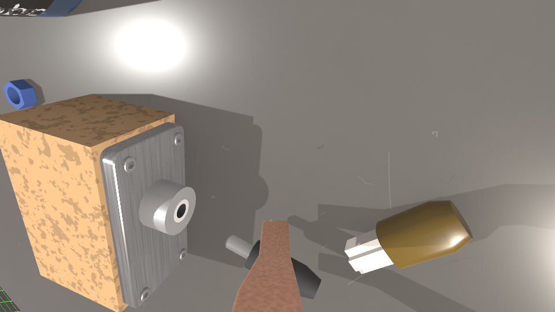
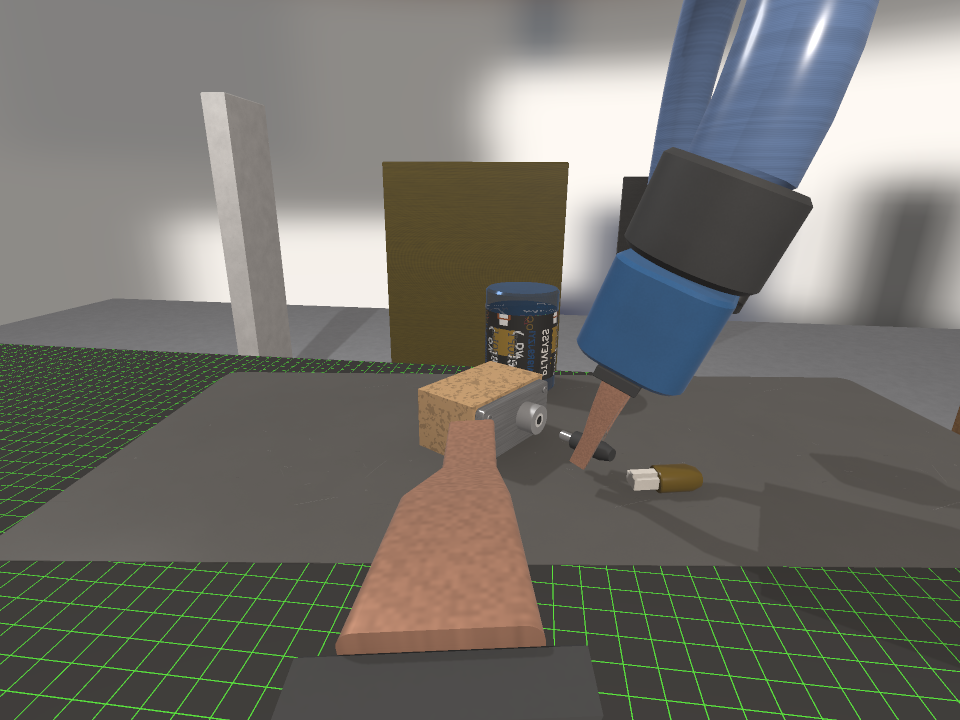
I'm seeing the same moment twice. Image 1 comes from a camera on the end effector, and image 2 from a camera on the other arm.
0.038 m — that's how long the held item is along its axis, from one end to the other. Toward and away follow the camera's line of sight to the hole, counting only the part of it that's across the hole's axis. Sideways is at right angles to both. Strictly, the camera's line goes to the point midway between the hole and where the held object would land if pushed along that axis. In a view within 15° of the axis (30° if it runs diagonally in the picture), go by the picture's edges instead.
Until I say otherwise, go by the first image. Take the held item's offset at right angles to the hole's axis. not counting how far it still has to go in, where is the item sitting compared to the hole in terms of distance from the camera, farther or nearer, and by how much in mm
farther, 5.4 mm
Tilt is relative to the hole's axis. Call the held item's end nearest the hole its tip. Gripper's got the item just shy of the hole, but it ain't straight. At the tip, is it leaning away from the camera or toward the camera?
Toward
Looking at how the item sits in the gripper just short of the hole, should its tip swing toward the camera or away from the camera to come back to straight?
Its tip should swing 6° away from the camera.
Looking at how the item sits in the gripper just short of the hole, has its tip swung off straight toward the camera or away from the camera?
Its tip has swung 6° toward the camera.
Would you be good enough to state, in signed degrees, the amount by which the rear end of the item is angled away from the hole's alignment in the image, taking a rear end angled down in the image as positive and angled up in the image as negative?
+9°
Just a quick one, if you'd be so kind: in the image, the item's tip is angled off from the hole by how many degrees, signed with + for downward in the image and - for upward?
-9°
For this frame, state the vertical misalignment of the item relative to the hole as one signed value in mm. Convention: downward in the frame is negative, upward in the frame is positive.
-4.7 mm
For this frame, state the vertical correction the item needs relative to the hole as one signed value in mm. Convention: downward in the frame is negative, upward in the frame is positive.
+4.7 mm
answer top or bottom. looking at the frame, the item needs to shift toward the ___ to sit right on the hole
top
